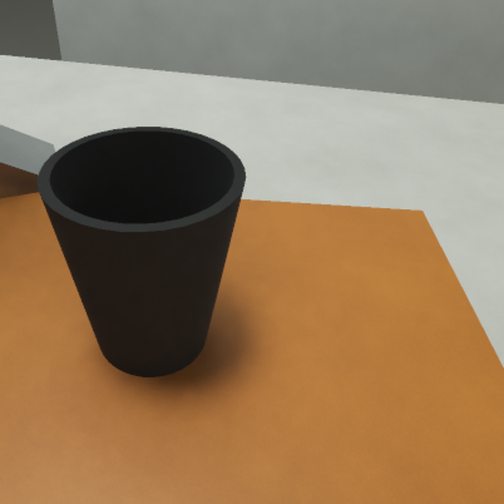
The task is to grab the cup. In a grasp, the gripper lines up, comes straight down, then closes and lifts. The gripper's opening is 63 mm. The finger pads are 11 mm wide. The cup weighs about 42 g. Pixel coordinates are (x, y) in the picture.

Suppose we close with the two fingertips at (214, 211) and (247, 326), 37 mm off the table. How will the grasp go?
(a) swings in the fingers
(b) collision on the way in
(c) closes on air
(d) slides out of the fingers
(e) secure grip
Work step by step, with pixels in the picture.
Way in: clear.
The fingers overlap it by 38 mm from their tips.
They meet a corner or a slope.
That's too steep for friction to hold.
Answer: d
